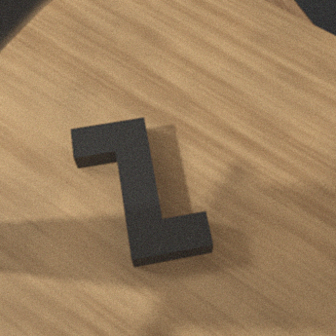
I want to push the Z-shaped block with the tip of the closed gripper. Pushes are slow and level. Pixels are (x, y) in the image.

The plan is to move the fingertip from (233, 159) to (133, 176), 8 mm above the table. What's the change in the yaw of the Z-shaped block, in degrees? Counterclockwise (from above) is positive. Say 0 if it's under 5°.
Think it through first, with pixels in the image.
In the image, it goes mostly left.
The center of mass is at (139, 188).
The push's line passes above the center of mass.
Pushing left, above the center of mass, turns it counterclockwise.
Answer: 13
